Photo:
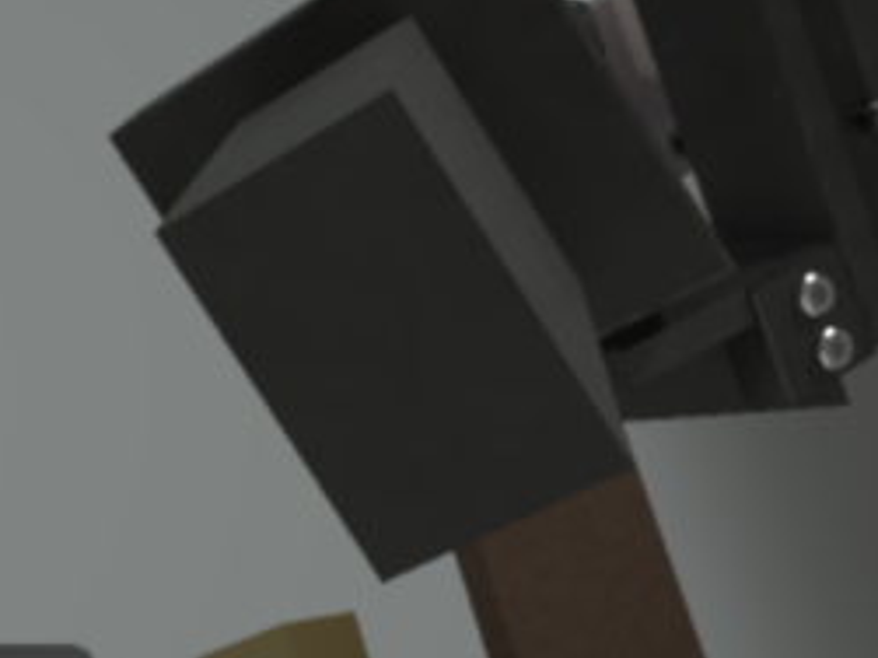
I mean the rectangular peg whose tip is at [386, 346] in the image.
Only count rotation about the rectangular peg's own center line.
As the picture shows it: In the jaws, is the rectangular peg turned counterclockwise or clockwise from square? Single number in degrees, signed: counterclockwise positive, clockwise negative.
11.1
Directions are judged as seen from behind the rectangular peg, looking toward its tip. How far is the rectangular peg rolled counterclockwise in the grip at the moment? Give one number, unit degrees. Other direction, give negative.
-11.1
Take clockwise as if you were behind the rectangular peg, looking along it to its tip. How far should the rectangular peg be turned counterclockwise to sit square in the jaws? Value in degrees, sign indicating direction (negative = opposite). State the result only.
11.1
